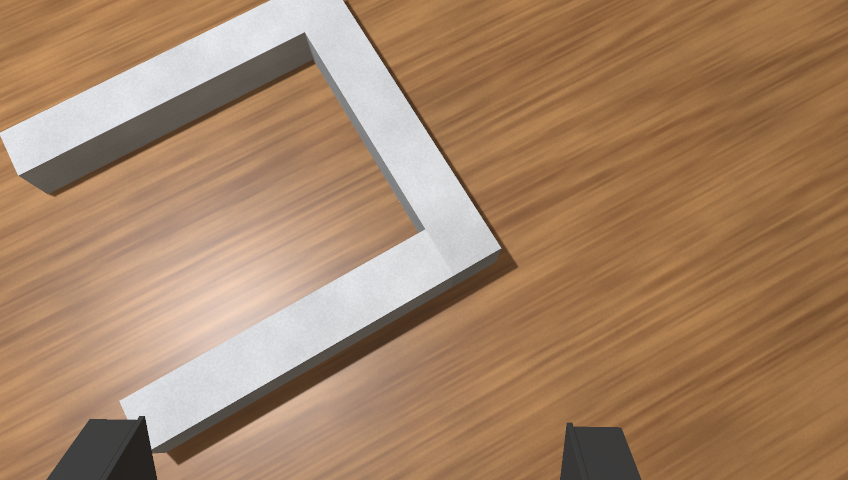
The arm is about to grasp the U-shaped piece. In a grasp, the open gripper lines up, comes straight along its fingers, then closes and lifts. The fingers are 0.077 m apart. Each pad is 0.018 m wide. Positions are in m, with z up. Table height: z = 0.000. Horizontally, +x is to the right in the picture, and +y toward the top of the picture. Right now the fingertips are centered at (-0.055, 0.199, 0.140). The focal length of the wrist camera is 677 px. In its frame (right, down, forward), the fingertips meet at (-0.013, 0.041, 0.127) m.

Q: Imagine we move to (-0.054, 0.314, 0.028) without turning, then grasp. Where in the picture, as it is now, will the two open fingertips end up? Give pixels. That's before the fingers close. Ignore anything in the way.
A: (298, 138) and (493, 140)

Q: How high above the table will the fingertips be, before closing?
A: 0.028 m

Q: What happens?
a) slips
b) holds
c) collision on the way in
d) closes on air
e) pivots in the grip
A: d
